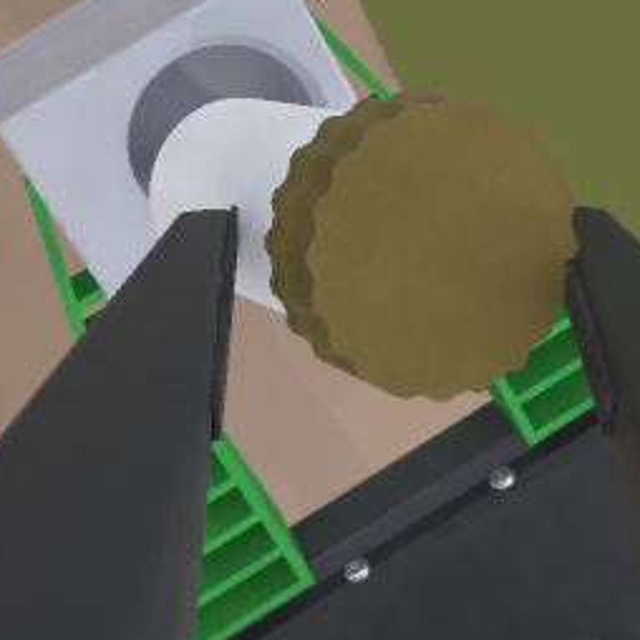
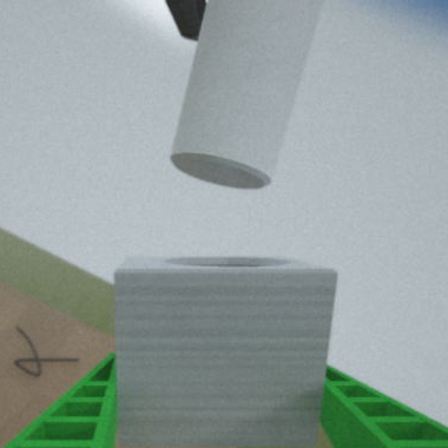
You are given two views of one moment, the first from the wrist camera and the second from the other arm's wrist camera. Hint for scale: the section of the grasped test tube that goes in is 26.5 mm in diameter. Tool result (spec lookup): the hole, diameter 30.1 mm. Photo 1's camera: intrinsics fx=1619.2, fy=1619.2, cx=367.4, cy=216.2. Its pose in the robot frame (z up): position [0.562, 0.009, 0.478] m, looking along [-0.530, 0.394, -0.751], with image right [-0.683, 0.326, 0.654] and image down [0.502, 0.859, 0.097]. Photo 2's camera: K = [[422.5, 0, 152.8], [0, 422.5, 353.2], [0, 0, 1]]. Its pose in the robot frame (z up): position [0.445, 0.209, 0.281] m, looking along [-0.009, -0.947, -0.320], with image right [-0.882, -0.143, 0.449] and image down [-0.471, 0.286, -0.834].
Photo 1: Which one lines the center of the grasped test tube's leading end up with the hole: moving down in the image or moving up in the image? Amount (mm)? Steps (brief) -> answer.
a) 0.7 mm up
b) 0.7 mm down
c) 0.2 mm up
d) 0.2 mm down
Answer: Tip at (236, 190), hole at (226, 142)
Gap along the axis ≈ 21.5 mm
Pushed straight in, it lands at (209, 148)
Its miss has a component of 4.6 px down in the image
Scale that way ≈ 6.22 px/mm
Offset = 4.6 / 6.22 = 0.7 mm
So: a
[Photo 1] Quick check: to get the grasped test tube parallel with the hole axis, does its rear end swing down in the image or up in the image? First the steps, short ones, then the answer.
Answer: Tip at (236, 190)
50 mm back along its center line: (394, 236)
If it were straight, that would be at (323, 321)
The difference has a component of 73.2 px up in the image
At about 8.16 px/mm, that's 73.2 / 8.16 = 9.0 mm
Its rear end leans asin(9.0 / 50) = 10° that way, so its tip points down in the image
So: Down
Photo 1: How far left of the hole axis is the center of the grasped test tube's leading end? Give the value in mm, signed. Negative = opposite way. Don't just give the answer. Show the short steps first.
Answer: Tip at (236, 190), hole at (226, 142)
Gap along the axis ≈ 21.5 mm
Pushed straight in, it lands at (209, 148)
Its miss has a component of 17.4 px left
Scale that way ≈ 6.41 px/mm
Offset = 17.4 / 6.41 = 2.7 mm
So: 2.7
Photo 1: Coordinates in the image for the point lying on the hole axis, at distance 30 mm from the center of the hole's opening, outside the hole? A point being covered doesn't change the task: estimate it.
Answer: (268, 202)
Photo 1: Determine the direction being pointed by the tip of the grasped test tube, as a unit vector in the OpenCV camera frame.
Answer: [-0.43, -0.12, 0.89]
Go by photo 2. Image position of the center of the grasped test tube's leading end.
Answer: (218, 175)
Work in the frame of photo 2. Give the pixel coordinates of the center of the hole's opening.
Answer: (225, 261)
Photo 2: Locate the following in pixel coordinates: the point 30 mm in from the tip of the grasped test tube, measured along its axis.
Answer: (252, 46)
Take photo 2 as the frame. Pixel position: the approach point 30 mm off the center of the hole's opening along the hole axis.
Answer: (231, 138)
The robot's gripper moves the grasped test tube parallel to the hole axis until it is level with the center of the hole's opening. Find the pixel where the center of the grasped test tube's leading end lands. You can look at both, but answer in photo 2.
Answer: (215, 260)
